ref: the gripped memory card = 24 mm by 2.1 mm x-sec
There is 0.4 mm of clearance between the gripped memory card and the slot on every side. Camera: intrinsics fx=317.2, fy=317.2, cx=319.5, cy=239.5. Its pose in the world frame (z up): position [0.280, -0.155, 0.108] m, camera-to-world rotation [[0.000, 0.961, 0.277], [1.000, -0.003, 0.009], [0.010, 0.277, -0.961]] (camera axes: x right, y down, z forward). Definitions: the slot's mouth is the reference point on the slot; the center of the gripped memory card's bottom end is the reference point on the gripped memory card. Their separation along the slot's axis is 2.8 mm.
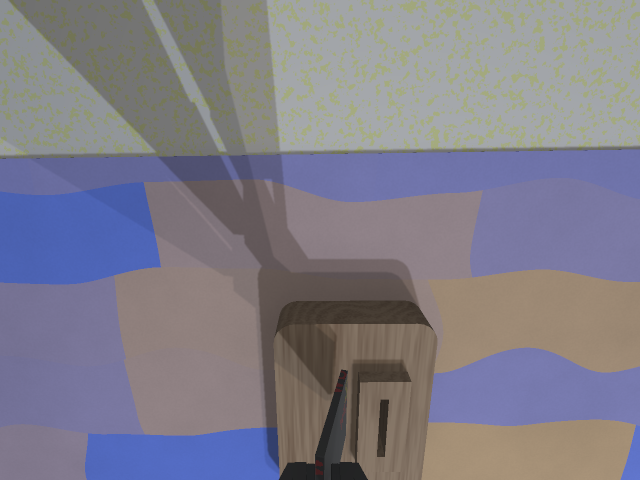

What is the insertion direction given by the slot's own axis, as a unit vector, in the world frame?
[0.00, 0.00, -1.00]
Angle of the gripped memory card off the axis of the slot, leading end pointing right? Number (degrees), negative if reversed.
14
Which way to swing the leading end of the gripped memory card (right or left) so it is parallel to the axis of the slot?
left
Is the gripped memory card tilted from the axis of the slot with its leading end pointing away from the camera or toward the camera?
away
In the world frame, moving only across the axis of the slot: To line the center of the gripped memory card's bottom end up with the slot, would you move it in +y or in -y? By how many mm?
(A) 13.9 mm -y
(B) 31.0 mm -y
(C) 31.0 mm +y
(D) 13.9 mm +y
D
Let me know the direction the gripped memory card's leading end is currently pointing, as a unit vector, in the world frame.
[0.06, 0.25, -0.96]
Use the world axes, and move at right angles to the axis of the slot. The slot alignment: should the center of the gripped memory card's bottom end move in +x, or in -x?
+x
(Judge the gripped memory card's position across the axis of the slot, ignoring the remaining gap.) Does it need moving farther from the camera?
Yes.
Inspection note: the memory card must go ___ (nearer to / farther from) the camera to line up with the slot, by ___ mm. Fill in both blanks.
Farther from, 16.2 mm
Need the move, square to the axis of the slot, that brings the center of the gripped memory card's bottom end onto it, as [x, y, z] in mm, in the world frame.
[13.9, 13.9, 0.0]
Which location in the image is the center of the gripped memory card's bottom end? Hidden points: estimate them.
(343, 402)
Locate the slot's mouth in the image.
(382, 429)
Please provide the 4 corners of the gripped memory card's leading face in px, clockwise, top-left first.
(341, 369), (347, 370), (346, 434), (339, 433)
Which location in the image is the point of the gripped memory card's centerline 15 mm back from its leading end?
(334, 440)
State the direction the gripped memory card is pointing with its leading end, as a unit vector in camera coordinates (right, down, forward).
[0.25, -0.21, 0.95]
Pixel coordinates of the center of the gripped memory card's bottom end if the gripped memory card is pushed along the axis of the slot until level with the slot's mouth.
(343, 396)
